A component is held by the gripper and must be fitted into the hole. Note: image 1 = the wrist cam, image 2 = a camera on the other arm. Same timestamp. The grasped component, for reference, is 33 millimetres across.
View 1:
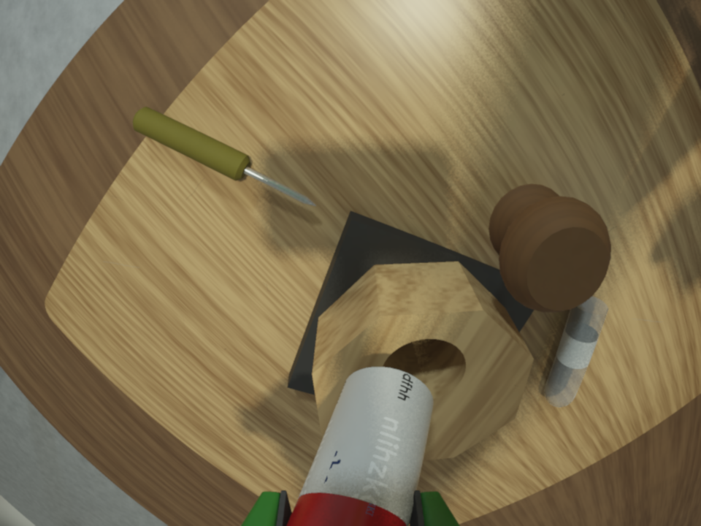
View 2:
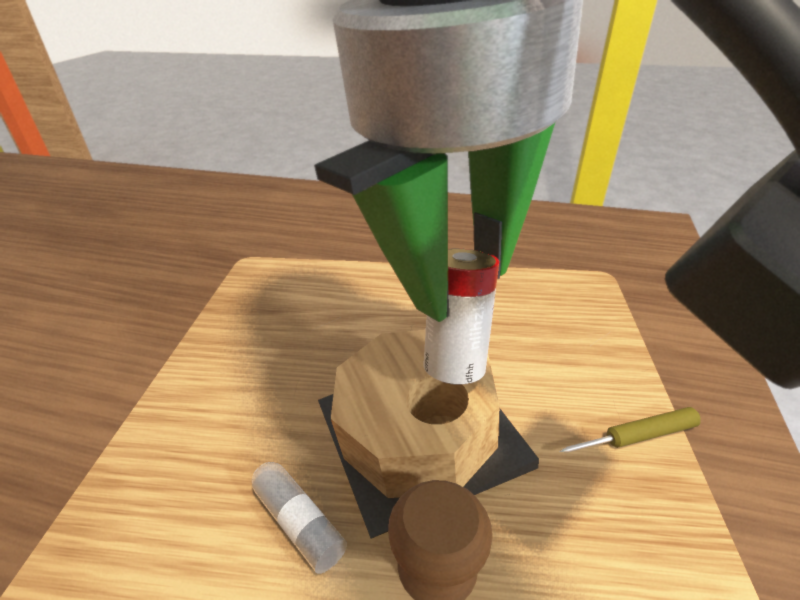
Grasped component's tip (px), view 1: [388, 397]
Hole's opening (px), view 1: [424, 372]
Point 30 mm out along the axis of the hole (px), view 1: [436, 432]
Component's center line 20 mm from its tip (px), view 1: [375, 442]
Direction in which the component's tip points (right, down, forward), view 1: [0.28, -0.52, 0.81]
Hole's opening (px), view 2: [437, 398]
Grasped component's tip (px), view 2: [454, 367]
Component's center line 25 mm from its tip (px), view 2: [458, 325]
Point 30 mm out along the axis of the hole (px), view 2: [433, 360]
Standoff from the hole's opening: 12.3 mm
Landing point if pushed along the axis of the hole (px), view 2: [455, 382]
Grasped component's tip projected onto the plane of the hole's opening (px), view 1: [385, 374]
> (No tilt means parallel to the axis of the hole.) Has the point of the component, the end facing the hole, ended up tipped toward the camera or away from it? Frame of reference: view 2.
Toward the camera
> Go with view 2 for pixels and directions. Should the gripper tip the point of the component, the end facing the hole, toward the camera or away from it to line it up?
Away from it
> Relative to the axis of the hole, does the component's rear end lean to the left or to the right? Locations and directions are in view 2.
Right
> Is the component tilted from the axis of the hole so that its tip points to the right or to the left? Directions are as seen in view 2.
Left
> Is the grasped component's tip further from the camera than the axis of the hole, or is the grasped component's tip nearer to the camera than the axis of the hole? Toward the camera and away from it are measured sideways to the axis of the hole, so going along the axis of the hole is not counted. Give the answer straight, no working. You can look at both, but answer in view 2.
Further
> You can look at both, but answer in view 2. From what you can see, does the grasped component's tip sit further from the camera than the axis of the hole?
Yes
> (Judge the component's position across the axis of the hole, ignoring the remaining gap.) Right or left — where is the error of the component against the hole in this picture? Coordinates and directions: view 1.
Left
